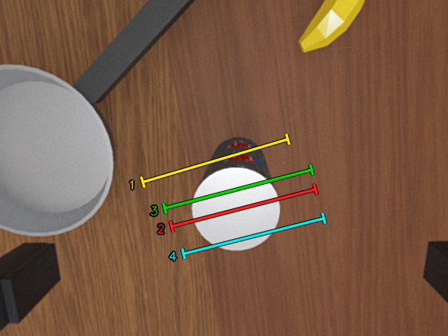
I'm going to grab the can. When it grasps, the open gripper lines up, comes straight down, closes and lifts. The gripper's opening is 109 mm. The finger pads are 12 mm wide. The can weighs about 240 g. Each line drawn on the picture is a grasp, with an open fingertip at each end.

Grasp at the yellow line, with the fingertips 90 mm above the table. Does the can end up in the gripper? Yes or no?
No
